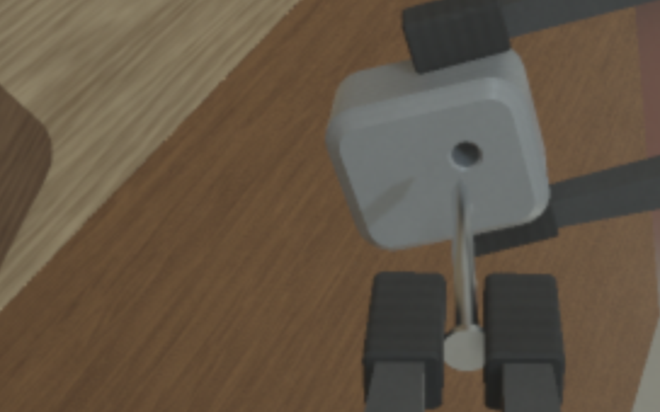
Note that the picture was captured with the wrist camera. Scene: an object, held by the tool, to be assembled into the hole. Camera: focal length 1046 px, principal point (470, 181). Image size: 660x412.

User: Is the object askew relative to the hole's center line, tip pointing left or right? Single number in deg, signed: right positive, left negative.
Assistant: -2

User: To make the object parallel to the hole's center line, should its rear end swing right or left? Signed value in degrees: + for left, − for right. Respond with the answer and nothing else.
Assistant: 2

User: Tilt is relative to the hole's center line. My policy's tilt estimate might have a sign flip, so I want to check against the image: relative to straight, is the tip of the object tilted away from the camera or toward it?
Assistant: The tip is tilted toward the camera.

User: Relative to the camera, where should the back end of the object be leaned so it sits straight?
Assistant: Toward the camera

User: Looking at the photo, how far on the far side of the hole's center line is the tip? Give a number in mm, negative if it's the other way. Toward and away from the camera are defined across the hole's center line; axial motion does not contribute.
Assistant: -3

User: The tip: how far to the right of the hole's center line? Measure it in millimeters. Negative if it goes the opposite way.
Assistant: -1

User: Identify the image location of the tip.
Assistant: (459, 178)

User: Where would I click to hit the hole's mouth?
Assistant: (465, 156)

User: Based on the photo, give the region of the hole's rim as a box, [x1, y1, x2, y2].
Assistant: [451, 143, 479, 168]

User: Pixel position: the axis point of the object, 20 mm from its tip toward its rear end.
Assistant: (463, 261)

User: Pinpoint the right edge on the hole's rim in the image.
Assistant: (479, 156)

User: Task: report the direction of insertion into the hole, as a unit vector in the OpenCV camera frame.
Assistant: [0.00, -0.52, 0.86]

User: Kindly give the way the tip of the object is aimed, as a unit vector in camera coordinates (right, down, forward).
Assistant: [-0.03, -0.54, 0.84]

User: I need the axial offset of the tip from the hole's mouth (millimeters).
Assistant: 11 mm

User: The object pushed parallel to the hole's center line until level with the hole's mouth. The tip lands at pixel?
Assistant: (460, 141)

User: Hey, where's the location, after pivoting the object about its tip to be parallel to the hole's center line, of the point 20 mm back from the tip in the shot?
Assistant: (458, 257)
